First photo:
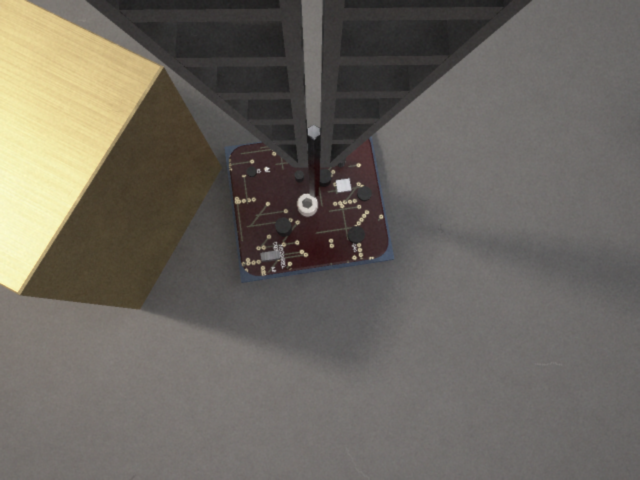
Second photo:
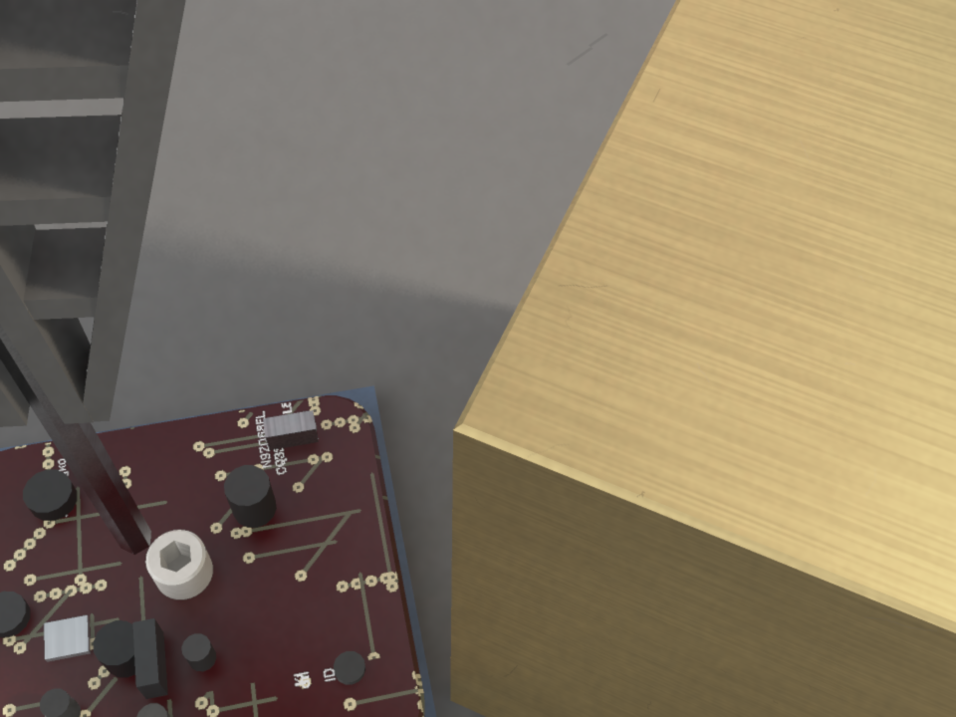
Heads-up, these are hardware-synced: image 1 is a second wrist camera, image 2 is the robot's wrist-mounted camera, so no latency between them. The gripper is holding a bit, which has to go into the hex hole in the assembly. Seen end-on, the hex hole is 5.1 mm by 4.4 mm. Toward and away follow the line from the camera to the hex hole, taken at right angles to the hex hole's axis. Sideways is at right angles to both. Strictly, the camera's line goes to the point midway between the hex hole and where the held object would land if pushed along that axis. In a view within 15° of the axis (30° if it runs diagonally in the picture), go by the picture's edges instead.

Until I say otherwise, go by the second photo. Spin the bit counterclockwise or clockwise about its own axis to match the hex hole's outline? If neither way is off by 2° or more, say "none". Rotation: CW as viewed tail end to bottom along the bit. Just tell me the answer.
counterclockwise
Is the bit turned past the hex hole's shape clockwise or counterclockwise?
clockwise
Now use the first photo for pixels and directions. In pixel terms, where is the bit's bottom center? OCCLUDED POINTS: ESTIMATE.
[314, 192]
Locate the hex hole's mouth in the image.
[307, 203]
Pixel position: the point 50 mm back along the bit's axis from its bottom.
[313, 146]
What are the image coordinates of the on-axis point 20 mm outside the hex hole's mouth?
[306, 189]
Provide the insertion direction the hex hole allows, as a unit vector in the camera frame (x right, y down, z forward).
[-0.01, 0.19, 0.98]
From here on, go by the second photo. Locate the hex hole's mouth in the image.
[175, 556]
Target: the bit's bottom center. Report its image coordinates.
[136, 540]
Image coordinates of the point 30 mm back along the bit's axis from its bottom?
[76, 439]
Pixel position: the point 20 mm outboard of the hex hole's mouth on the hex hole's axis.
[144, 499]
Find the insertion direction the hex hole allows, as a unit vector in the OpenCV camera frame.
[-0.03, 0.52, 0.85]
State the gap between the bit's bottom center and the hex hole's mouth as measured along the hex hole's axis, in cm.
1.02 cm
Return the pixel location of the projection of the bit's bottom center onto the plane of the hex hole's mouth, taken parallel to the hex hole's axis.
[152, 567]
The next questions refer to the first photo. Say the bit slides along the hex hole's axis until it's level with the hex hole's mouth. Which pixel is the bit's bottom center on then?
[314, 199]
